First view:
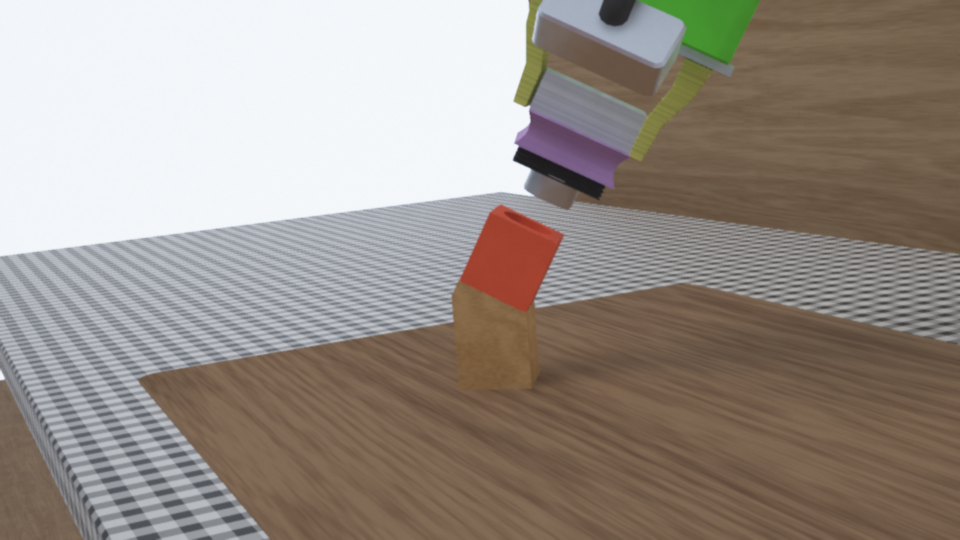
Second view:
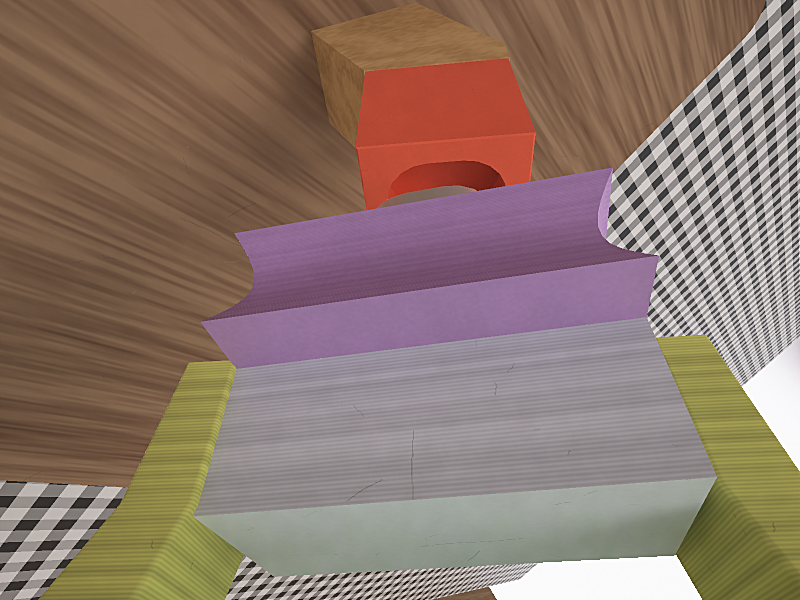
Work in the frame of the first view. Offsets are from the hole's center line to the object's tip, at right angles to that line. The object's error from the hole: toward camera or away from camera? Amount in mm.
Toward camera, 6.2 mm.
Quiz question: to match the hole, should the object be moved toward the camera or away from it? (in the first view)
Away from it
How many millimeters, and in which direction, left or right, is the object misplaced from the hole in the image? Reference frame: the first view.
3.4 mm, right
